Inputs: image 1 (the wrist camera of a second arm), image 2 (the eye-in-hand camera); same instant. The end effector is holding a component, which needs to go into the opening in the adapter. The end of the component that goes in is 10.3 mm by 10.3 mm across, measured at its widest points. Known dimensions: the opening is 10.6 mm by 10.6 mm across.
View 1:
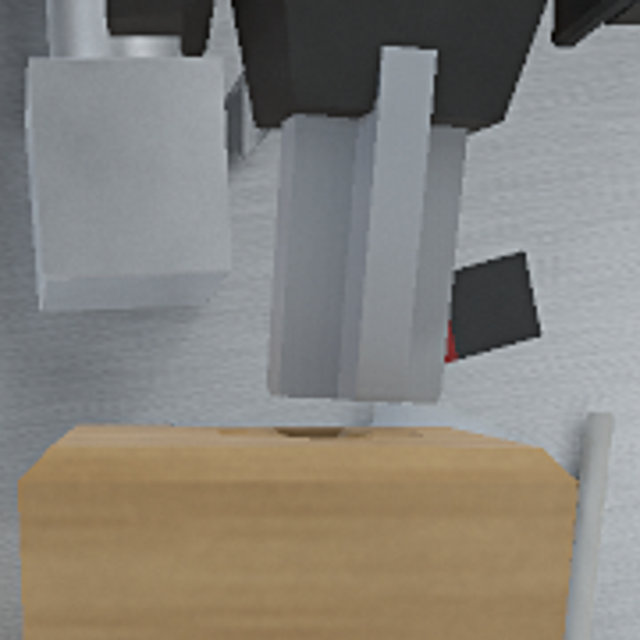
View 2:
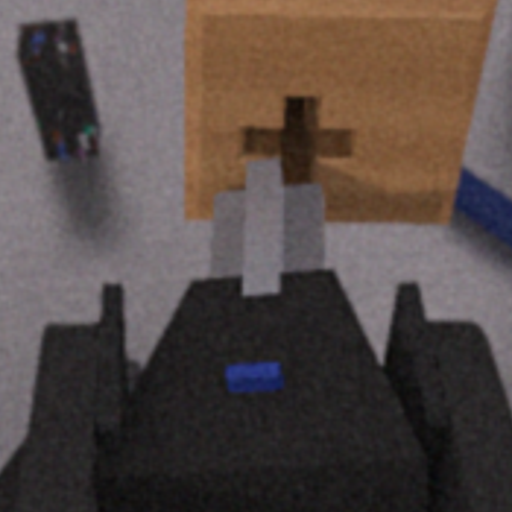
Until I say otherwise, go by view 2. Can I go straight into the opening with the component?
Not yet. Tilt the component's tail end 2 degrees right, pivoting on its tip. Roll it 10 degrees clockwise, as seen from its tail end. Shift the component 3.2 mm right and 4.7 mm closer to the camera. Then guide it straight in.
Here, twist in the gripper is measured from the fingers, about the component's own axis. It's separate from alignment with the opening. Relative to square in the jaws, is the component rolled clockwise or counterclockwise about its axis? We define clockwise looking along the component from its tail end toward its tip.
Counterclockwise
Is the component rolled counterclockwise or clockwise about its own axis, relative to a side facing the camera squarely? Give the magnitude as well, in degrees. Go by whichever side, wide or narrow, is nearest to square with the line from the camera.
Counterclockwise, 7 degrees
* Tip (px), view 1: (352, 399)
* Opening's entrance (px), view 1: (318, 433)
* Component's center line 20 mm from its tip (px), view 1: (382, 27)
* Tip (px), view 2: (269, 199)
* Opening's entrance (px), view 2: (299, 146)
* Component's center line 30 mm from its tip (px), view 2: (267, 449)
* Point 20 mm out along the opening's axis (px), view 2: (313, 296)
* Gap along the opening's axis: 1.7 mm
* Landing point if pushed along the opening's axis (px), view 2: (268, 187)
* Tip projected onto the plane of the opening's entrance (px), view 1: (351, 429)
